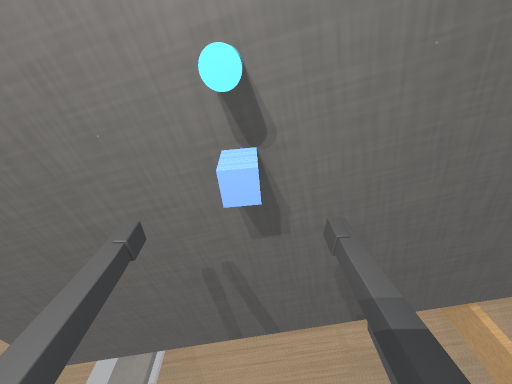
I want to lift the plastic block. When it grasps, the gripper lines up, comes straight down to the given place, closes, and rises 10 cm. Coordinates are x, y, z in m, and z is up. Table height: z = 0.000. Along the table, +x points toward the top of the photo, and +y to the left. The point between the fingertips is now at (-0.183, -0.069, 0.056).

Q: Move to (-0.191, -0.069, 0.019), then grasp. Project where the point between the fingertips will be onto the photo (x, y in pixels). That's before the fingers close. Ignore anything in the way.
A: (237, 203)

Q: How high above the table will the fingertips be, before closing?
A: 0.019 m

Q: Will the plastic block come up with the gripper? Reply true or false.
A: false

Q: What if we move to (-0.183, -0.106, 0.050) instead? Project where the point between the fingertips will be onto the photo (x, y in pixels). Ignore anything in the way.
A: (293, 220)

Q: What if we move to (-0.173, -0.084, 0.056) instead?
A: (260, 215)

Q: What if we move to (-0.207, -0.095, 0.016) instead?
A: (270, 216)

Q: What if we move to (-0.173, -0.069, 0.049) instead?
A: (234, 208)

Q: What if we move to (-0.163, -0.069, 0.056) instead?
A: (233, 201)
